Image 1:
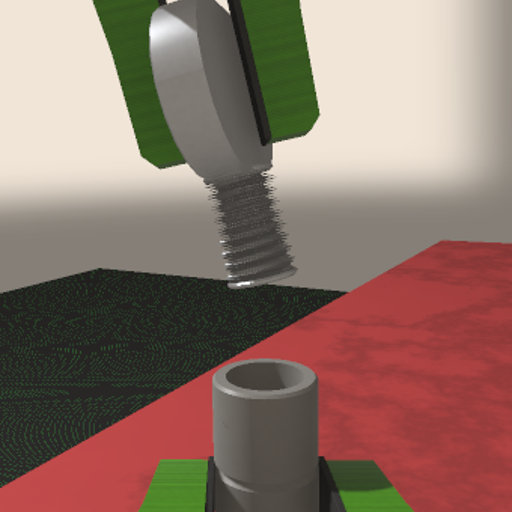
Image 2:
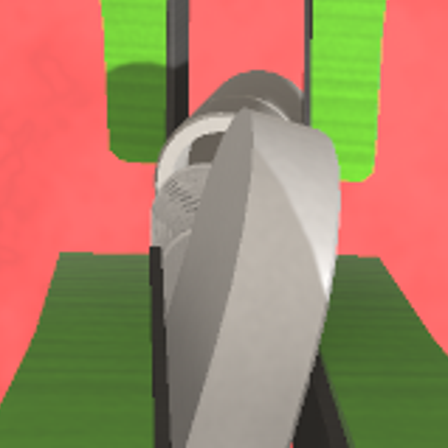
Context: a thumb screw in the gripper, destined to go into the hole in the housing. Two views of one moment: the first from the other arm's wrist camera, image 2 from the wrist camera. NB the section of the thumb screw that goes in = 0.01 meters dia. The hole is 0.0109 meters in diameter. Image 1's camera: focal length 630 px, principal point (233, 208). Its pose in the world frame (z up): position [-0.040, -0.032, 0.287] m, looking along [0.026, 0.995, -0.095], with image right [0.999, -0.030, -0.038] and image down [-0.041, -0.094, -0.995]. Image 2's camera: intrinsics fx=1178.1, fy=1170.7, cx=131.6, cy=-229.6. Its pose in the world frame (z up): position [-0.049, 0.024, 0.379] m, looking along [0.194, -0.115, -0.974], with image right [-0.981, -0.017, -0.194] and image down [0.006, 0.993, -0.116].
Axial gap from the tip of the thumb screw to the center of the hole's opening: 1.34 cm
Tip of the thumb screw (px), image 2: (204, 214)
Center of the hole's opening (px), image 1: (264, 375)
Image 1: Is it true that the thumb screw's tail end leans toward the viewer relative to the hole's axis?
No
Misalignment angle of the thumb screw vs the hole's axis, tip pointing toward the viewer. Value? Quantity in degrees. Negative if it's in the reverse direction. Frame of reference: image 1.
5
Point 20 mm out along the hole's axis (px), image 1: (263, 231)
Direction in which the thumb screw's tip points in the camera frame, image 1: [0.23, 0.97, 0.00]
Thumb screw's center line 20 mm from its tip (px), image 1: (229, 136)
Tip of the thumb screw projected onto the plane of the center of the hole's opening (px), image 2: (224, 182)
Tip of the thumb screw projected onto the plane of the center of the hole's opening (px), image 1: (264, 376)
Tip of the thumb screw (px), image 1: (263, 280)
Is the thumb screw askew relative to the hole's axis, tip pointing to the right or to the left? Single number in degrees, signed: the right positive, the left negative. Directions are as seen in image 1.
12
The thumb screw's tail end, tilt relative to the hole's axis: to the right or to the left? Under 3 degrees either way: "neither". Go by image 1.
Left
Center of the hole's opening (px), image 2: (223, 186)
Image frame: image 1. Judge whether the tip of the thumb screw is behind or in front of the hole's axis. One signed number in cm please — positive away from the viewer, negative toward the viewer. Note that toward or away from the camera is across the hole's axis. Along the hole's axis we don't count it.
-0.04
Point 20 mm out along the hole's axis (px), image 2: (191, 239)
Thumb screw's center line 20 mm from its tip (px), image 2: (219, 313)
